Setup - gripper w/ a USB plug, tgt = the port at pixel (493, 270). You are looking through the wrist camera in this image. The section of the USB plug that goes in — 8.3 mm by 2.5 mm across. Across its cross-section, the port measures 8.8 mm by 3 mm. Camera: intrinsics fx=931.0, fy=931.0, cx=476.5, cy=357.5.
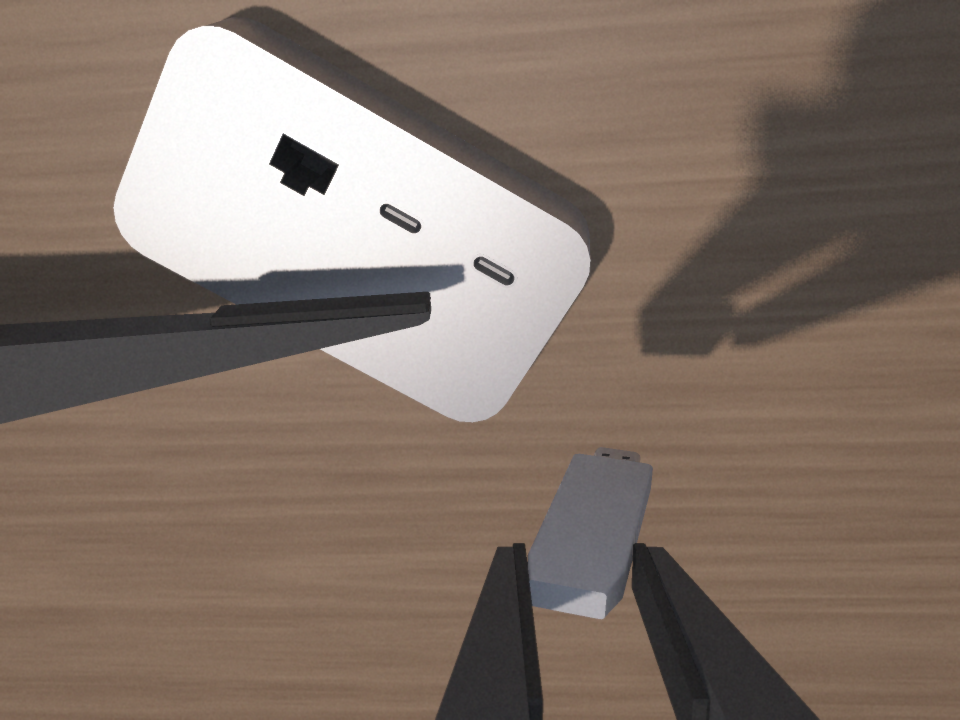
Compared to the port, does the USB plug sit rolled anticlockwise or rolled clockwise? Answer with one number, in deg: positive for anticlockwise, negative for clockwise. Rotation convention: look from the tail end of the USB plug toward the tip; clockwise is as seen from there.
29
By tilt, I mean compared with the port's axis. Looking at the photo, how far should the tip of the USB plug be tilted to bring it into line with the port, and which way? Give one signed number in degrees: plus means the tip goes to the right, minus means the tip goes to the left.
-11°
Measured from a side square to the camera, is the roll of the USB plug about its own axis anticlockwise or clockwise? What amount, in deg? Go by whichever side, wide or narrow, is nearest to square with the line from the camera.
13 degrees anticlockwise
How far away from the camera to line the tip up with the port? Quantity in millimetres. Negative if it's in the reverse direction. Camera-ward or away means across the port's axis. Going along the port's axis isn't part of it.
-25.9
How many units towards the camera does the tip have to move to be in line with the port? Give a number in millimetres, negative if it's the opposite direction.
25.9
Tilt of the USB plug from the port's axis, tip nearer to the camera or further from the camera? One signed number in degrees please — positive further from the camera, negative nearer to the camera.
6
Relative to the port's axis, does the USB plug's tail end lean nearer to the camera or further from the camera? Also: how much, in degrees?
6 degrees nearer
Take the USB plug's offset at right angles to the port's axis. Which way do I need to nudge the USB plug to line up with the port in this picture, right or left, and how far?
Left, 25.3 mm
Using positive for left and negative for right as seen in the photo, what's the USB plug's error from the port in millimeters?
-25.3 mm
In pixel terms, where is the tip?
(618, 455)
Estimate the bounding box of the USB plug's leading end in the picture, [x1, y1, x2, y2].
[595, 446, 640, 463]
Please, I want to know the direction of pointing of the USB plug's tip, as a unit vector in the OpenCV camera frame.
[0.28, -0.32, 0.90]
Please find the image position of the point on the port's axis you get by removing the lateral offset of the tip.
(482, 317)
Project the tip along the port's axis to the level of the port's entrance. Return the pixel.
(613, 396)
